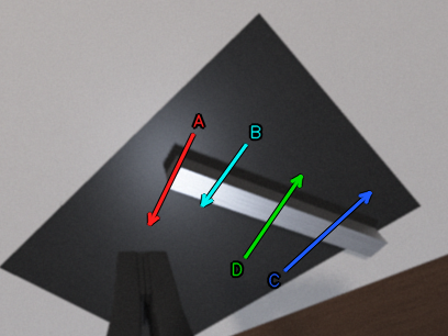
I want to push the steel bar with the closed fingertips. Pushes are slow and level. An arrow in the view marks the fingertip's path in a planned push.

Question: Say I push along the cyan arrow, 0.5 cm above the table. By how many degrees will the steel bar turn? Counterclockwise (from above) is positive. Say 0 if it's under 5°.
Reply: 21
